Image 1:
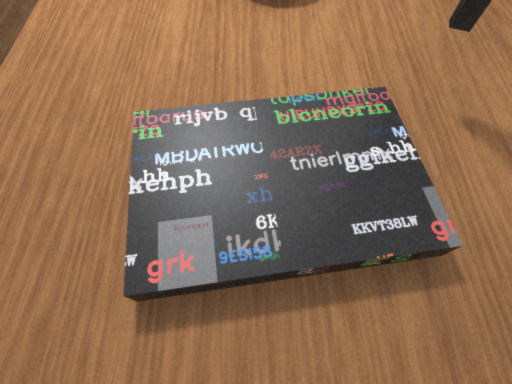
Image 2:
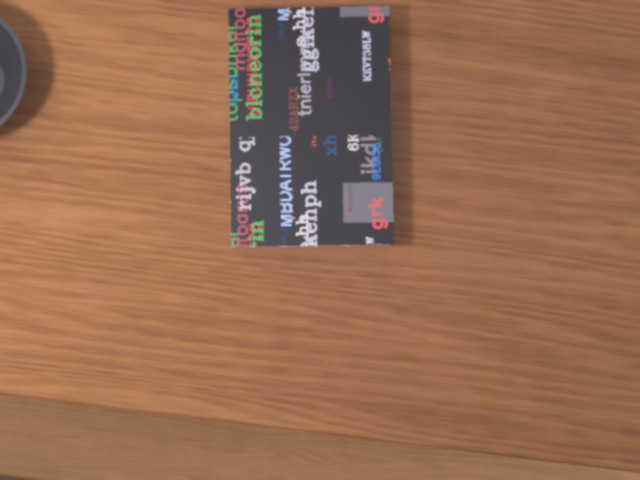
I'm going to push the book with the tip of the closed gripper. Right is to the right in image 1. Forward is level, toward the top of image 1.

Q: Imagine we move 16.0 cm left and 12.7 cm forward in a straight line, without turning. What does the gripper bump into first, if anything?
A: Nothing
